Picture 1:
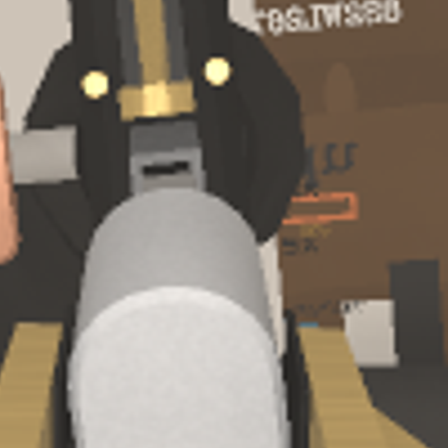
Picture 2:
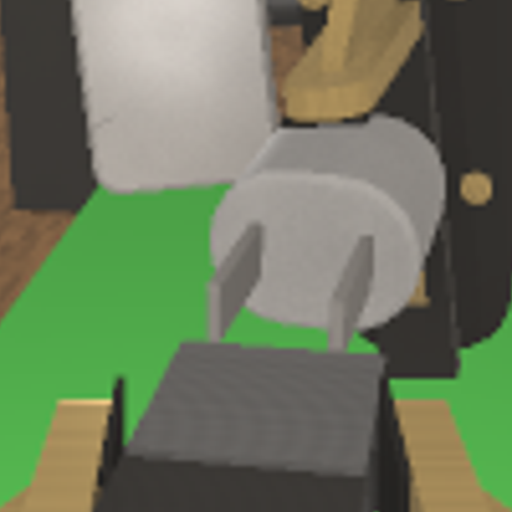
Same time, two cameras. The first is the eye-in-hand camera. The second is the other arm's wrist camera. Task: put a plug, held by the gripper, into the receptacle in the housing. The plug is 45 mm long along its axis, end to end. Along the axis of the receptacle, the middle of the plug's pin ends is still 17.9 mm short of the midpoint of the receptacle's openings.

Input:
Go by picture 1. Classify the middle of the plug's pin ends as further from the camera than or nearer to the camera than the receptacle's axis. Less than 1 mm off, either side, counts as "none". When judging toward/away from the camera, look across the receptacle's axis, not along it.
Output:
nearer
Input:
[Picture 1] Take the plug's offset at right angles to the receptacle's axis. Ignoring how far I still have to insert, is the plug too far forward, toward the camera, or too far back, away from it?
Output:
It's too far forward.
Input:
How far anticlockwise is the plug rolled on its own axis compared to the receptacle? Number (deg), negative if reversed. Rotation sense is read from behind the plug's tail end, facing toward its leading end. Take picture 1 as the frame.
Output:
1
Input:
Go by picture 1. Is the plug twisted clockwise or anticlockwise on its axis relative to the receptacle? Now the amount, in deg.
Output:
anticlockwise, 1°
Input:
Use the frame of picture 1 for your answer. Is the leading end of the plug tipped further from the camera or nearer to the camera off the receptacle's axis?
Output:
nearer
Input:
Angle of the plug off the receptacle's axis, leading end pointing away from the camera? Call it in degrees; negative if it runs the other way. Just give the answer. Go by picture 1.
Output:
-5
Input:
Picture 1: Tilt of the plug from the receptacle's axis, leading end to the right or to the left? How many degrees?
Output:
right, 2°
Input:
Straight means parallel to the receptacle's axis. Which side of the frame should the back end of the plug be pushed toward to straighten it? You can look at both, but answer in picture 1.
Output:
Right
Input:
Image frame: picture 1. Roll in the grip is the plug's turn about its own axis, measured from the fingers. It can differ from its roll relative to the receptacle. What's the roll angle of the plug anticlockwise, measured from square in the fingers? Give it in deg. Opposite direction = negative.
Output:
8
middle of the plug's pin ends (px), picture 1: (176, 227)
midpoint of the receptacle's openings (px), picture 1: (171, 214)
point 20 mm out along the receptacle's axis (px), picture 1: (175, 259)
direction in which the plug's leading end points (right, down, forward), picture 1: [0.01, -0.24, 0.97]
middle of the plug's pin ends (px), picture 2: (273, 323)
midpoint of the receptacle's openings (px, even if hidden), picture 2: (281, 400)
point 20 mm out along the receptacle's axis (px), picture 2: (309, 311)
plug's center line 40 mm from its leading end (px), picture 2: (345, 192)
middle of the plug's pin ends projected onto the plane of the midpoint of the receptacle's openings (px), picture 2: (243, 403)
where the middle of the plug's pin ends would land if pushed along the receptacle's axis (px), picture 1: (173, 190)
